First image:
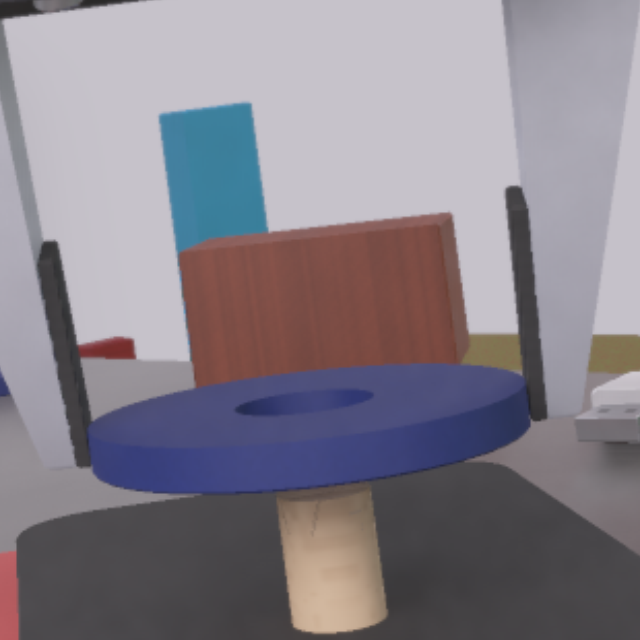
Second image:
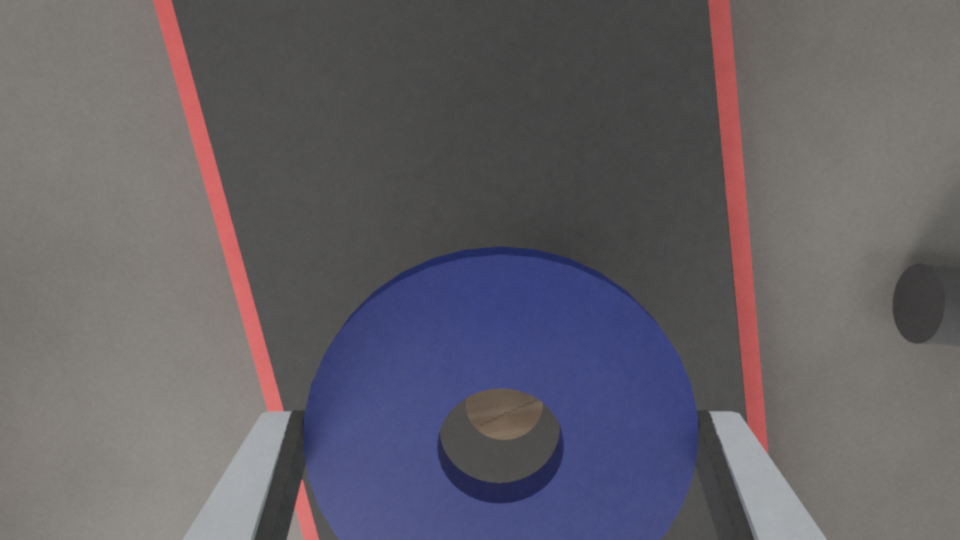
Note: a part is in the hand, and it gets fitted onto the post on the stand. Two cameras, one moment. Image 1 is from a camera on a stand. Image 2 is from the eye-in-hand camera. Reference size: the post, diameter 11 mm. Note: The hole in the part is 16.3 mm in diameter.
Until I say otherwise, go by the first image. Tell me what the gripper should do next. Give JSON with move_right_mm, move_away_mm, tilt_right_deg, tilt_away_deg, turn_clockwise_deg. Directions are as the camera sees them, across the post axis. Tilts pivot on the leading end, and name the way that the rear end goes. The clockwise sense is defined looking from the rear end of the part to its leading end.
{"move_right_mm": 0.8, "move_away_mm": 0.9, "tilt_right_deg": 0, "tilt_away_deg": 0, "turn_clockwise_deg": 0}
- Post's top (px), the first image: (322, 490)
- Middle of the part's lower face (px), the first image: (309, 445)
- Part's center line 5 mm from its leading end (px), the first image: (304, 402)
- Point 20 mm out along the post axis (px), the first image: (300, 319)
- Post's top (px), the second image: (504, 405)
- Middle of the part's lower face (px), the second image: (499, 429)
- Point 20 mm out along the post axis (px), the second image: (509, 481)
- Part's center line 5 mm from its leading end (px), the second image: (500, 447)
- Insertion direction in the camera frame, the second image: [0.01, -0.25, 0.97]
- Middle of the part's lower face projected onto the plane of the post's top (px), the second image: (498, 410)
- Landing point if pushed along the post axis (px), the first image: (315, 492)

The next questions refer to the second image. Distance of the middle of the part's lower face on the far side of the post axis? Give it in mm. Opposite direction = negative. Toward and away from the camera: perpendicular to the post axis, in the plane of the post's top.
0.9

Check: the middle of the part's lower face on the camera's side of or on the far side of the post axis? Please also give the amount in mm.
0.9 mm to the far side
